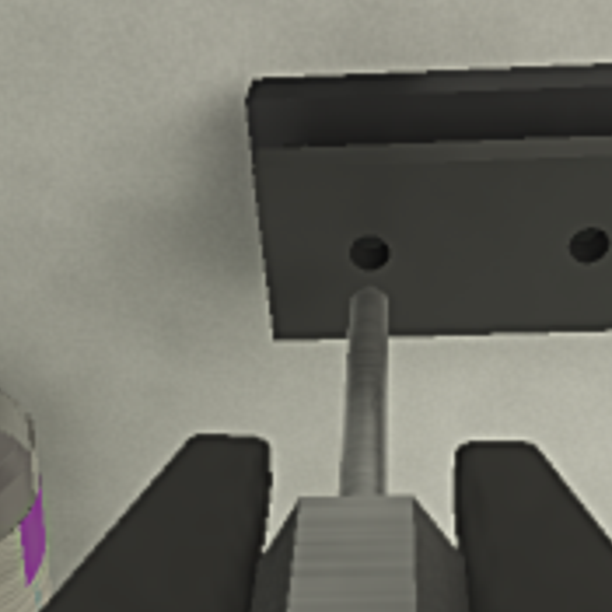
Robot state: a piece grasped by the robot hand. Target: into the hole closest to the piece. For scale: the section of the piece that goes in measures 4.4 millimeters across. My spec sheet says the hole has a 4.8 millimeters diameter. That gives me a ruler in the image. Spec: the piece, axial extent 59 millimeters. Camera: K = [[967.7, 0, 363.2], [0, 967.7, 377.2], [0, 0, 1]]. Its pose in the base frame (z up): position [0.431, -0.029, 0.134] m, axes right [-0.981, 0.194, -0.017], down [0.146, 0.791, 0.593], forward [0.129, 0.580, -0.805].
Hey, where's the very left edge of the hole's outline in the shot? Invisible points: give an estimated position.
[349, 252]

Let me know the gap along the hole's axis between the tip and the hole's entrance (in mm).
6.5

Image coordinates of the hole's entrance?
[369, 253]

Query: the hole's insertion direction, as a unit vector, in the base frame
[0.00, 0.00, -1.00]

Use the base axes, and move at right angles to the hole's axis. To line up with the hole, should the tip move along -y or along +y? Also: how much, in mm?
1.7 mm -y

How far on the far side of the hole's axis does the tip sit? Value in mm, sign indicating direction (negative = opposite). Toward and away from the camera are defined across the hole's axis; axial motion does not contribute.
1.7

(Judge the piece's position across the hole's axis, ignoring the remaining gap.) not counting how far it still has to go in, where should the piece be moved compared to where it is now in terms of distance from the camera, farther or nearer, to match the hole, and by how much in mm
nearer, 1.7 mm

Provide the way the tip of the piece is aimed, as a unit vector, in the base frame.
[0.00, 0.03, -1.00]

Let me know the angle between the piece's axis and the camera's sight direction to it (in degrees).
30

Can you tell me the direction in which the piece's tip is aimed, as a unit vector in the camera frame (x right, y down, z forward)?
[0.02, -0.57, 0.82]

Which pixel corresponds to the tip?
[369, 293]

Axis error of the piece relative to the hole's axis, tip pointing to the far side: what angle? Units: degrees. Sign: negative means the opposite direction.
1

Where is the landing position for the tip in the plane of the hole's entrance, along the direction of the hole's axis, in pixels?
[370, 265]
